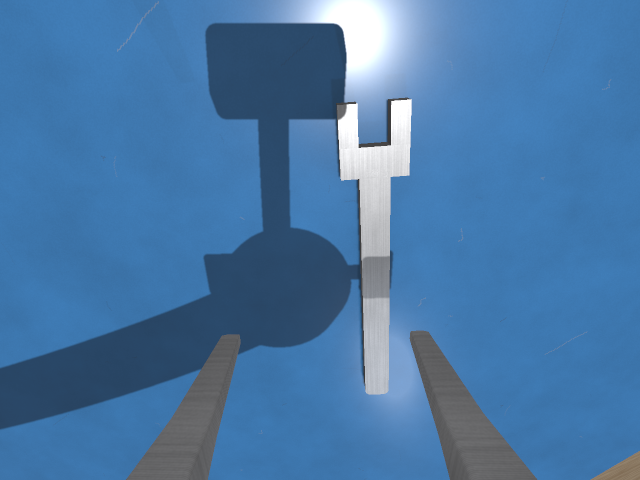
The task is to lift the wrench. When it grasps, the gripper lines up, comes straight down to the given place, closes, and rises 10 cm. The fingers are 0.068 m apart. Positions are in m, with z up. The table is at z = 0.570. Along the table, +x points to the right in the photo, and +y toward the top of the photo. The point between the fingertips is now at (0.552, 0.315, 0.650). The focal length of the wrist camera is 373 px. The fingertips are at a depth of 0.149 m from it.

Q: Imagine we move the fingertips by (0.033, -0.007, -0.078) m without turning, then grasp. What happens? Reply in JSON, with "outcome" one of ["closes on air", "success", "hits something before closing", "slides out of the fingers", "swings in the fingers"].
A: {"outcome": "success"}

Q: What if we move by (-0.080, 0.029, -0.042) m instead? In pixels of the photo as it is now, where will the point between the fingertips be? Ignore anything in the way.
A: (153, 228)

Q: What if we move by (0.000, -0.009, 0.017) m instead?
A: (325, 387)

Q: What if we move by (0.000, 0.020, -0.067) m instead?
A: (323, 224)

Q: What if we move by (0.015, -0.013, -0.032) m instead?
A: (354, 313)

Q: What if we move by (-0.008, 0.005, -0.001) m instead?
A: (305, 325)

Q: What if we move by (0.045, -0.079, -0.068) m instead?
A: (391, 362)

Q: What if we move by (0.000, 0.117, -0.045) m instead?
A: (324, 7)
